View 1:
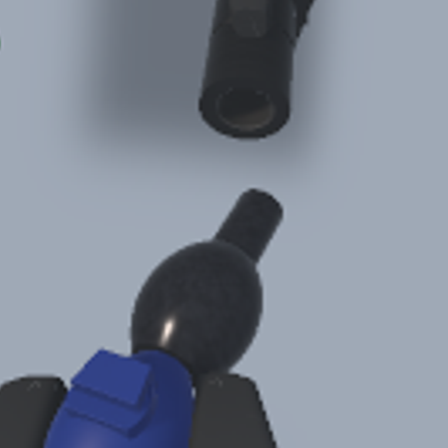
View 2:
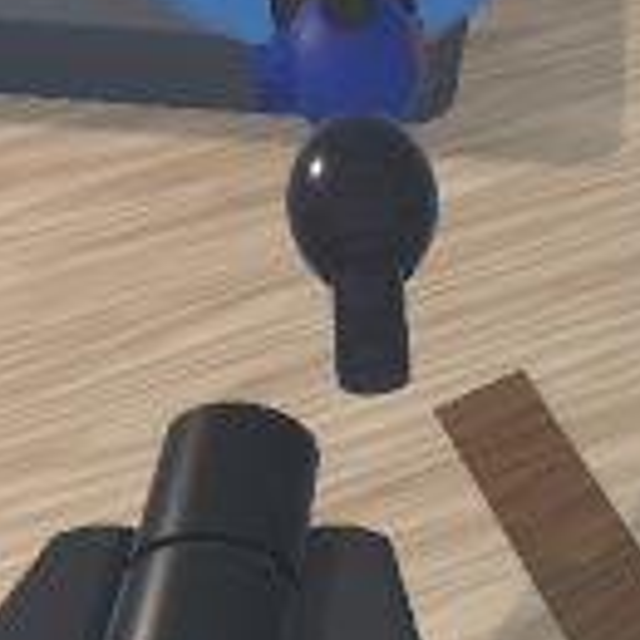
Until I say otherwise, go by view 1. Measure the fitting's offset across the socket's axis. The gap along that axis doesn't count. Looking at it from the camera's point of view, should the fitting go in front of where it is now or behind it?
front

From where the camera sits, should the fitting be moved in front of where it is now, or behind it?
in front

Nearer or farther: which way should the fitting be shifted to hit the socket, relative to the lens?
Nearer

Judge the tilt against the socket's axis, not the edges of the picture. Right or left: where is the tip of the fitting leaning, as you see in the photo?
right

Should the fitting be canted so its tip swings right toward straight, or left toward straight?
Left

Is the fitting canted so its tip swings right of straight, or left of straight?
Right

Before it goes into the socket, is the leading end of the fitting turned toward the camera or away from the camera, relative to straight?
away

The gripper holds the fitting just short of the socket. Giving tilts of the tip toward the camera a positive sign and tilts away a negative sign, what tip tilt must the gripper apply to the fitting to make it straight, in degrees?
+4.4°

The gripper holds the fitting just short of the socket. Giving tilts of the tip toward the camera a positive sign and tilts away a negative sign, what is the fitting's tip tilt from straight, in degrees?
-4.4°

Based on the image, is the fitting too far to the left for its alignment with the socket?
No

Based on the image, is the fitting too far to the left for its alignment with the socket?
No

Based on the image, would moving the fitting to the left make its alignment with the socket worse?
No
